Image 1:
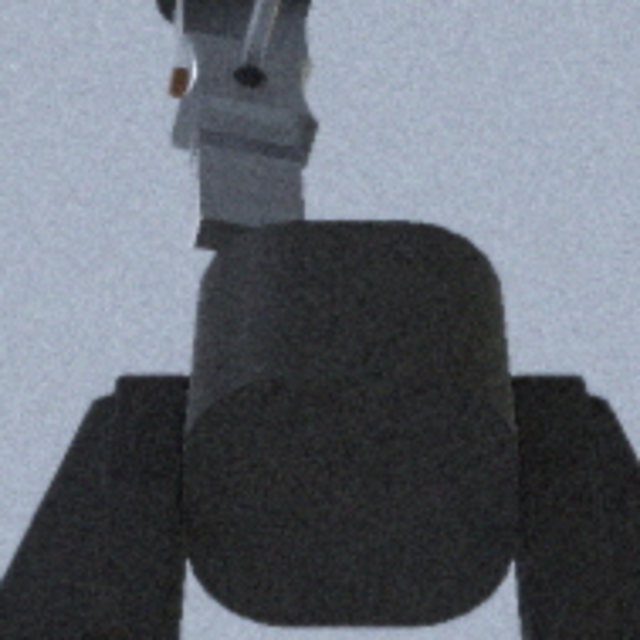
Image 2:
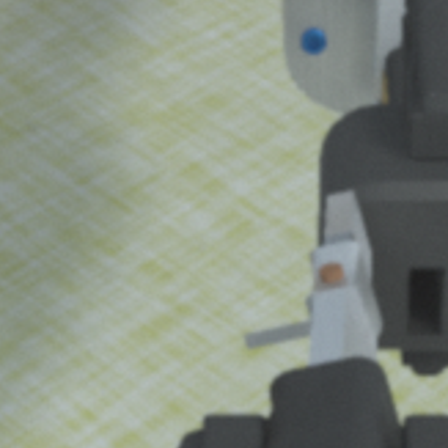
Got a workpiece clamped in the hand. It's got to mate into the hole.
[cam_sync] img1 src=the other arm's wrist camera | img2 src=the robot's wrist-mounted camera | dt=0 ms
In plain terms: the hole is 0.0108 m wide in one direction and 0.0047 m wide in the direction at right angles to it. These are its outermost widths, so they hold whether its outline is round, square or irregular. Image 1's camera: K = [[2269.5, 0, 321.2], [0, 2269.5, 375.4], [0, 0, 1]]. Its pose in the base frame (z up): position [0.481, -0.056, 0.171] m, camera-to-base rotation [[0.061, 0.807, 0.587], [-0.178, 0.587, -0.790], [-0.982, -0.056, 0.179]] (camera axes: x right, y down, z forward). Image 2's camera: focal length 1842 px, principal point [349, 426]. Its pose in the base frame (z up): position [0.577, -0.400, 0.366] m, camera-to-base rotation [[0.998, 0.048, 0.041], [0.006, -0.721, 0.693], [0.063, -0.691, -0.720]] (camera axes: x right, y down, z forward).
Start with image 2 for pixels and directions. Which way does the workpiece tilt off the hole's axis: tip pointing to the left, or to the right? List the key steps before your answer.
Tip at [349, 223]
30 mm back along its center line: [343, 342]
If it were straight, that would be at [351, 354]
The difference has a component of 6.9 px to the left
At about 8.64 px/mm, that's 6.9 / 8.64 = 0.8 mm
Its rear end leans asin(0.8 / 30) = 2° that way, so its tip points to the right
Answer: right
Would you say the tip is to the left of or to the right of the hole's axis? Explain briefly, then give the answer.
Tip at [349, 223], hole at [425, 302]
Gap along the axis ≈ 1.5 mm
Pushed straight in, it lands at [349, 218]
Its miss has a component of 72.4 px to the left
Scale that way ≈ 7.59 px/mm
Offset = 72.4 / 7.59 = 9.5 mm
Answer: left
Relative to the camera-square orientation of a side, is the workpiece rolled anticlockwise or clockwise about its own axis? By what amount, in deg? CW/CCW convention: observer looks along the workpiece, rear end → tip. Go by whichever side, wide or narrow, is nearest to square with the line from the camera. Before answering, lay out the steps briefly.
Across its tip, its midline runs from [337, 226] to [361, 221]
Square to the camera, that would run from [337, 223] to [362, 224]
So it's rolled about 17° anticlockwise
Answer: anticlockwise, 17°
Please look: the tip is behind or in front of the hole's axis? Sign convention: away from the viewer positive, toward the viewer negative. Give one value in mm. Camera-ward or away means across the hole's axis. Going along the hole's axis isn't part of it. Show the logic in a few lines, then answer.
Image 2: tip at [349, 223], hole at [425, 302]
Image 1: tip at [248, 241], hole at [396, 349]
Let g be the gap along the axis, d the offset away from image 2's camera, and s the offset to the right in image 2
s ≈ -9.5 mm
In image 2 it looks -10.8 mm out along the axis: 0.54 g + 0.84 d + 0.03 s = -10.8
In image 1 it looks -12.4 mm across the axis (right is positive): 1.0 d - 0.09 s = -12.4
Solving: g = 1.1 mm, d = -13.3 mm
Answer: -13.3
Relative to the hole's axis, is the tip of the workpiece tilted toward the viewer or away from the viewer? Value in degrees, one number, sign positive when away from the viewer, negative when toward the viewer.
+3
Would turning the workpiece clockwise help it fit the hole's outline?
Yes.
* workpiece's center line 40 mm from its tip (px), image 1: [239, 15]
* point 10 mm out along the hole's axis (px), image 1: [394, 286]
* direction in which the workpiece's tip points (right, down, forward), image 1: [0.05, 0.61, -0.79]
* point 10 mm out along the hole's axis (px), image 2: [428, 343]
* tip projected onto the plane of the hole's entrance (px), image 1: [247, 251]
